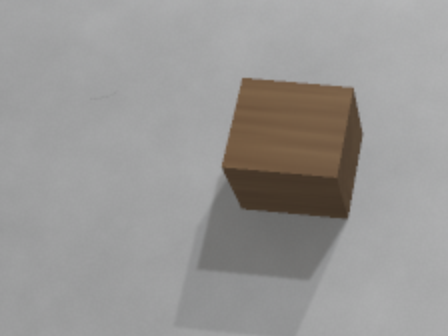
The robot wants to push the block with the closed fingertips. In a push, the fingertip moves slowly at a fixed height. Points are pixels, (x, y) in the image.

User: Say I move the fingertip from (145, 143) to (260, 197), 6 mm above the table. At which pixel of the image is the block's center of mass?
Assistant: (296, 149)

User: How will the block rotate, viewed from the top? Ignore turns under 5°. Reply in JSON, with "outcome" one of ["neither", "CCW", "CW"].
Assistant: {"outcome": "CCW"}
